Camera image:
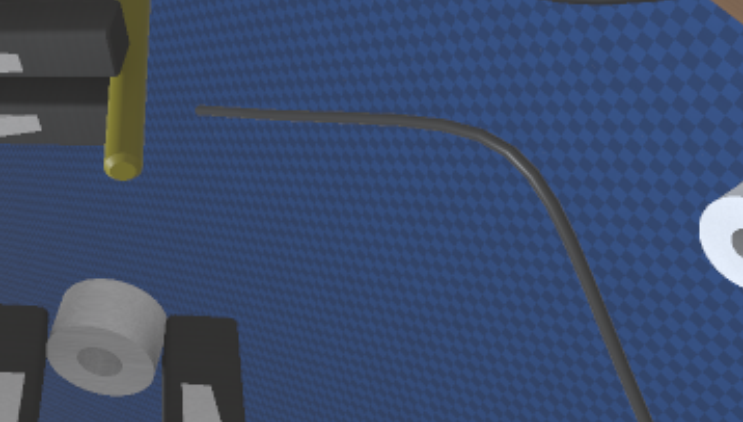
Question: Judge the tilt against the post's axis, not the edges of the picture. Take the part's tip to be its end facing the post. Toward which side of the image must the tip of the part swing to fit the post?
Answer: Left
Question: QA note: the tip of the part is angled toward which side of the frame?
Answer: Right
